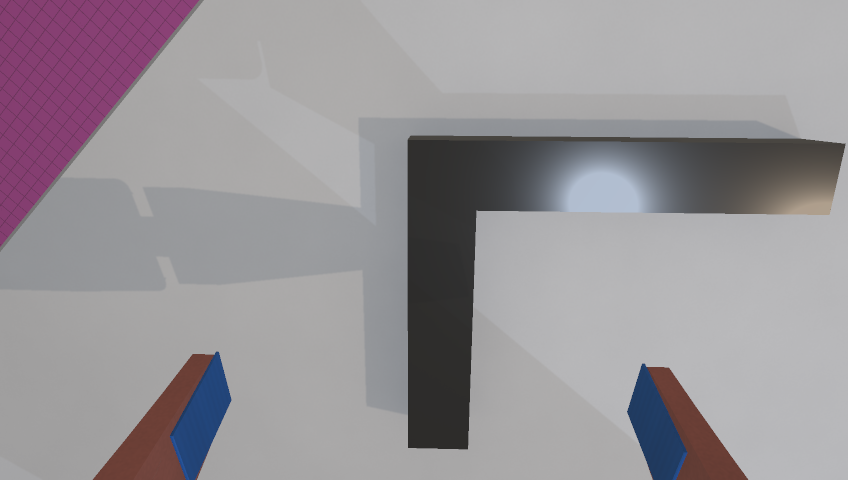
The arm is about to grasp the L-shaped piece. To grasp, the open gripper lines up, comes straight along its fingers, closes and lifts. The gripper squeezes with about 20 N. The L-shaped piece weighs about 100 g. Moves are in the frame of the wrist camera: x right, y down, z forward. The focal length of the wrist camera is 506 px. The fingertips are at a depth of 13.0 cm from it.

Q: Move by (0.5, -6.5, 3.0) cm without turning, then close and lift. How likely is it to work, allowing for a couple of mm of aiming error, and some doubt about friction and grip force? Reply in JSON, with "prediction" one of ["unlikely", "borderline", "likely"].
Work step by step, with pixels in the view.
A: Open fingertips: (277, 146) and (609, 152)
Their height above the table: 2.5 cm
Way in: clear.
Between the pads: nothing. They close 0.2 cm short of it.
Answer: {"prediction": "unlikely"}
